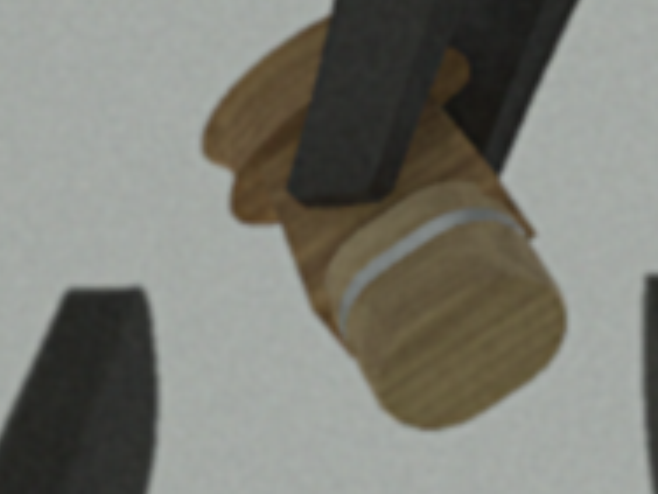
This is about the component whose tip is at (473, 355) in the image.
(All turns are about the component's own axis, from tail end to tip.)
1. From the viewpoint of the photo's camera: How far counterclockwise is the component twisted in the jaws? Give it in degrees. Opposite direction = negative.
-11
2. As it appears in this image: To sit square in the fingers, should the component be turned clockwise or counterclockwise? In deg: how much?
Counterclockwise, 11 degrees
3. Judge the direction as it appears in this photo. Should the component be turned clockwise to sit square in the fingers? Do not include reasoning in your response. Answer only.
No
